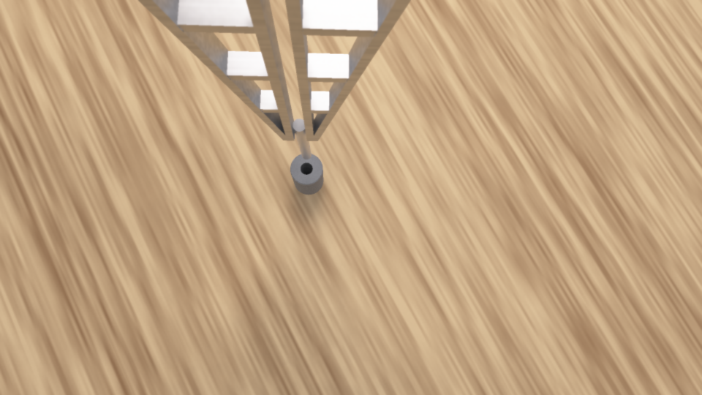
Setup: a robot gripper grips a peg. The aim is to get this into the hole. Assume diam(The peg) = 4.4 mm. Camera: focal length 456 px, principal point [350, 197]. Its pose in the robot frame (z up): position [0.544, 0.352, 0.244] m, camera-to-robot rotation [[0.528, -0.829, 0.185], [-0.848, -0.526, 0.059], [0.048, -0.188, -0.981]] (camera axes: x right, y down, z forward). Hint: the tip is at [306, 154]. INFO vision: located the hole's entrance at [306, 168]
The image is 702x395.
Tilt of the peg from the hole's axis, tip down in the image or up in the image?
up
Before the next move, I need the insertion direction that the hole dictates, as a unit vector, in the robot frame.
[0.00, 0.00, -1.00]
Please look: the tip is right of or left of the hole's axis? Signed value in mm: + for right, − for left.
1
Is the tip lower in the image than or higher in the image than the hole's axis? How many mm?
1 mm higher
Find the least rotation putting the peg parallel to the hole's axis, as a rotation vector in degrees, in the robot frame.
[-3, 4, 0]
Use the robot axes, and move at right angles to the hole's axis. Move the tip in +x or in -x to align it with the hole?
-x
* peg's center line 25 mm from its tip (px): [303, 142]
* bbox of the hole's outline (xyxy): [300, 162, 312, 174]
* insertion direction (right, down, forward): [-0.05, 0.19, 0.98]
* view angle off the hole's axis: 15°
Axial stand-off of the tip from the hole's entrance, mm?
Can't tell exactly when looking along the axis: about 3 to 26 mm. A look from the side would help.
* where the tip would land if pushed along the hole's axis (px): [308, 165]
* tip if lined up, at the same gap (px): [304, 157]
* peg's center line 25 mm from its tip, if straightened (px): [303, 137]
